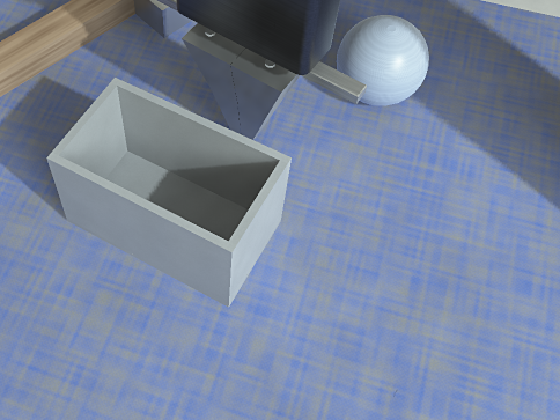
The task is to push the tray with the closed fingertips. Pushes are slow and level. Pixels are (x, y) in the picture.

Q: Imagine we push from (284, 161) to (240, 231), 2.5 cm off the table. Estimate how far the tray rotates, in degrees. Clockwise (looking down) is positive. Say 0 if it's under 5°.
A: 31
